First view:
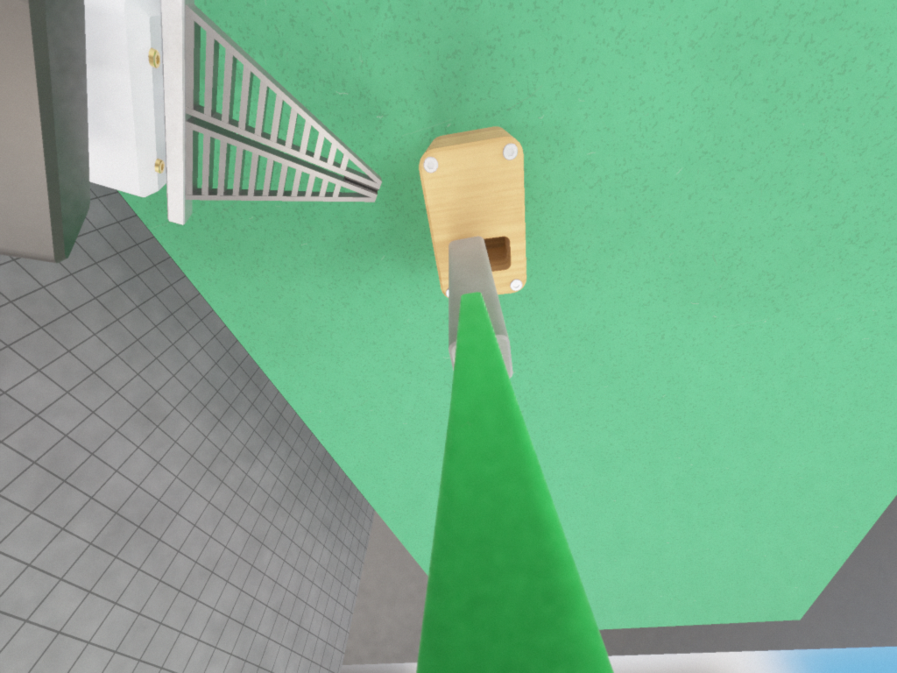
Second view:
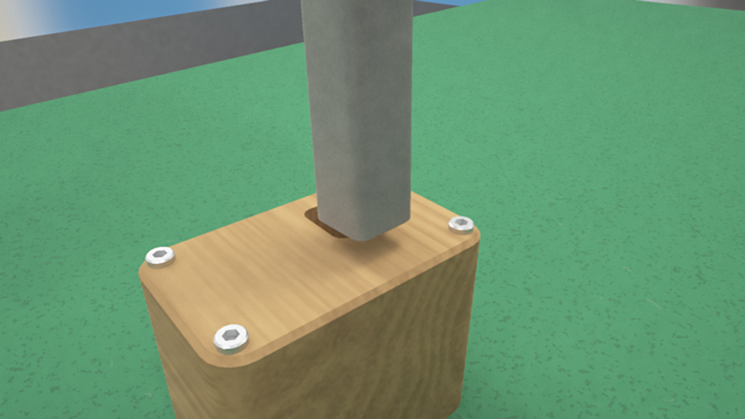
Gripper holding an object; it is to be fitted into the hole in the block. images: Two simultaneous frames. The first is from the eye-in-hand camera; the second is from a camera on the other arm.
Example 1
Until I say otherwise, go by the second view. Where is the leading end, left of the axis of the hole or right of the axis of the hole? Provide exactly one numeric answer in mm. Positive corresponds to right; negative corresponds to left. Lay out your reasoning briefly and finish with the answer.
Leading end at (364, 219), hole at (347, 215)
Gap along the axis ≈ 5.5 mm
Pushed straight in, it lands at (364, 240)
Its miss has a component of 17.1 px right
Scale that way ≈ 4.15 px/mm
Offset = 17.1 / 4.15 = 4.1 mm
So: 4.1
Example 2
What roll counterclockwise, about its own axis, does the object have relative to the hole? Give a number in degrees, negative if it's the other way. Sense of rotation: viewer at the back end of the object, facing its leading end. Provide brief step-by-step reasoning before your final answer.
Across its leading end, its midline runs from (338, 231) to (388, 208)
Matched to the hole, that would run from (337, 230) to (389, 209)
So it's rolled about 2° counterclockwise
So: 2
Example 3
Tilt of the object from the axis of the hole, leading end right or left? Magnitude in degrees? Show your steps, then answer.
Leading end at (364, 219)
30 mm back along its center line: (359, 89)
If it were straight, that would be at (363, 90)
The difference has a component of 3.7 px left
At about 5.0 px/mm, that's 3.7 / 5.0 = 0.7 mm
Its back end leans asin(0.7 / 30) = 1° that way, so its leading end points right
So: 1° right
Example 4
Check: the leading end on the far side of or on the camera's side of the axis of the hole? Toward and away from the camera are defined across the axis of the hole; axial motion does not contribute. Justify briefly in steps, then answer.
The second view: leading end at (364, 219), hole at (347, 215)
The first view: leading end at (468, 254), hole at (492, 255)
Let g be the gap along the axis, d the offset away from the second view's camera, and s the offset to the right in the second view
s ≈ 4.1 mm
In the second view it looks -1.1 mm out along the axis: 0.86 g + 0.5 d - 0.01 s = -1.1
In the first view it looks -11.3 mm across the axis (right is positive): 0.73 d - 0.69 s = -11.3
Solving: g = 5.5 mm, d = -11.6 mm
So: camera's side
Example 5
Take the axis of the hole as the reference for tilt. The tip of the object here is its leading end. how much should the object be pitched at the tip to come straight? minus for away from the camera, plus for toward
-2°
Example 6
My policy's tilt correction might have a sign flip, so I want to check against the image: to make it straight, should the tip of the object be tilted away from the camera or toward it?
The tip should be tilted away from the camera.
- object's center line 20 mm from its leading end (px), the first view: (470, 272)
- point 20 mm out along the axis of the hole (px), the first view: (496, 272)
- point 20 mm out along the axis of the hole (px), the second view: (345, 140)
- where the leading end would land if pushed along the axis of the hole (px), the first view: (467, 250)
